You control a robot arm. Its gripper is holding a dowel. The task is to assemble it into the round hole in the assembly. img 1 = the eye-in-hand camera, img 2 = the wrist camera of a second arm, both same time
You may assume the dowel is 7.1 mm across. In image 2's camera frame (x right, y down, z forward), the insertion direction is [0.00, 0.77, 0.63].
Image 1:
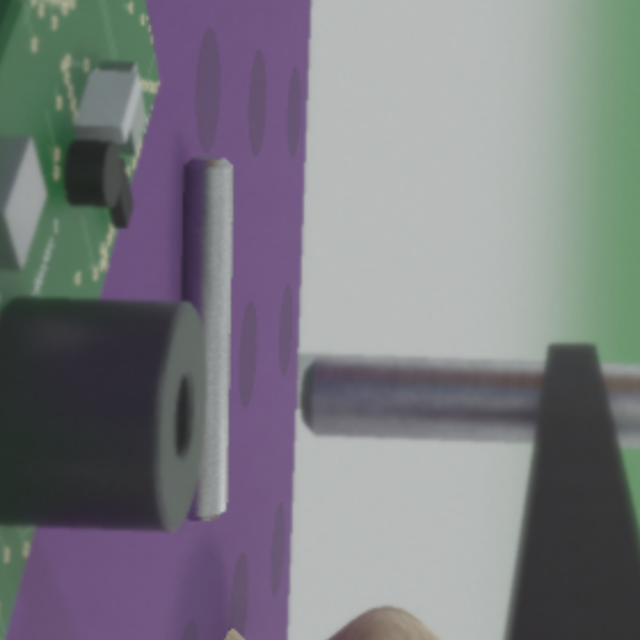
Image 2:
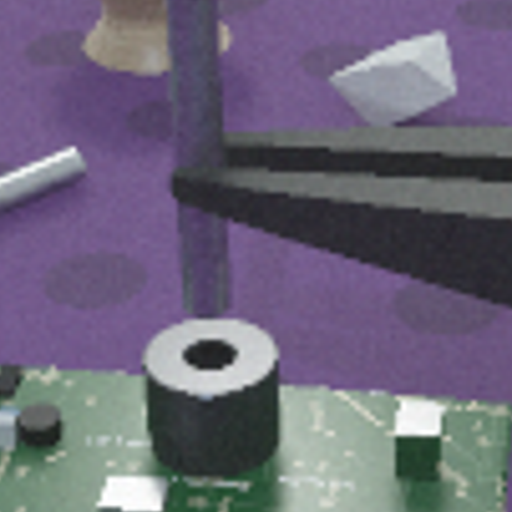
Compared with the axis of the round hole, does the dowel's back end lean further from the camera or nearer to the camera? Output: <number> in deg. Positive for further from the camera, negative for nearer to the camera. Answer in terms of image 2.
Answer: 0
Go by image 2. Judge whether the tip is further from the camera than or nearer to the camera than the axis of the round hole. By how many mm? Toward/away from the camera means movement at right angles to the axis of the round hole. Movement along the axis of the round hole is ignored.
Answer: nearer, 5 mm
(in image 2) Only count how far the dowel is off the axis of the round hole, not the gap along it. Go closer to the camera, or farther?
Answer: Farther.
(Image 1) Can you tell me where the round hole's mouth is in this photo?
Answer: (184, 415)
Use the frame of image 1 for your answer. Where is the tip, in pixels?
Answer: (304, 395)
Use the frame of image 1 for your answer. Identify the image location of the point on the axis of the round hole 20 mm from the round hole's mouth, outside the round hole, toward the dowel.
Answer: (401, 423)
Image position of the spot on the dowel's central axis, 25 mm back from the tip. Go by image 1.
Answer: (583, 405)
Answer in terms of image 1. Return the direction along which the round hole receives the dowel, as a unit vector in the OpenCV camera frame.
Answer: [-1.00, -0.03, 0.00]
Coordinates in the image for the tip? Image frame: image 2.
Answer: (207, 310)
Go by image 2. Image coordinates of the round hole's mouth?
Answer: (210, 354)
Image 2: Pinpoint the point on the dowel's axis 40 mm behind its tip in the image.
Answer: (195, 64)
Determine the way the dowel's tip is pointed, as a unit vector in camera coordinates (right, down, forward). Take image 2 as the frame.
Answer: [0.00, 0.77, 0.63]
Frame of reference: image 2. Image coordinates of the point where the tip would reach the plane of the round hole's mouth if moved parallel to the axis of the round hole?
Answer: (211, 374)
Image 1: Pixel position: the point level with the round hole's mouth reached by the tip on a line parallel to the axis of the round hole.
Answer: (175, 391)
